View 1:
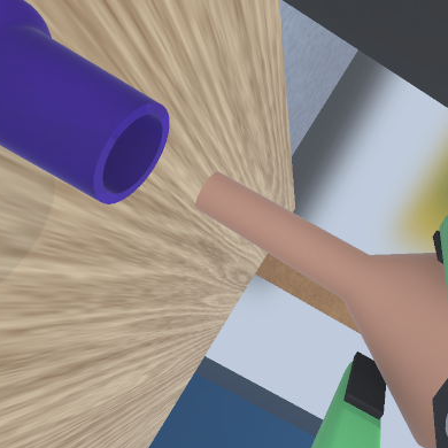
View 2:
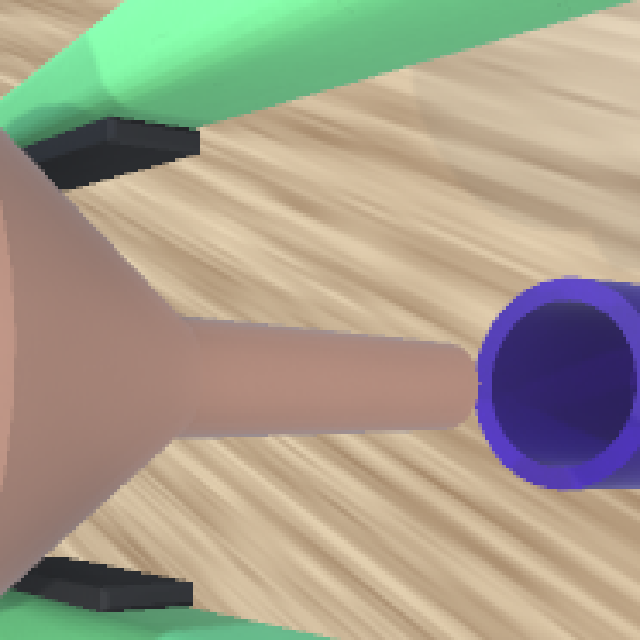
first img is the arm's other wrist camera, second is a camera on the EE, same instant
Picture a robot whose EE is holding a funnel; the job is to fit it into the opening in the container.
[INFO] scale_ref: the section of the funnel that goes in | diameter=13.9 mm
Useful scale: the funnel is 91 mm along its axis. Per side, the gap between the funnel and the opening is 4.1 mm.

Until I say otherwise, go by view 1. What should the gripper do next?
It's lined up and straight, so slide it straight in.
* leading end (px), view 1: (208, 190)
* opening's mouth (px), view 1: (134, 154)
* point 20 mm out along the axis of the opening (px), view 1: (207, 197)
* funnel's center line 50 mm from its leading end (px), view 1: (374, 287)
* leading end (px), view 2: (443, 386)
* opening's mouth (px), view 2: (559, 383)
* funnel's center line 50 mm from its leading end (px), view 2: (121, 375)
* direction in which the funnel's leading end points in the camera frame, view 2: [0.87, 0.00, 0.49]
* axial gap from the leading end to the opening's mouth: 18.6 mm
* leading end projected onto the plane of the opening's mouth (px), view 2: (540, 389)
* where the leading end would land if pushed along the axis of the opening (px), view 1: (142, 151)
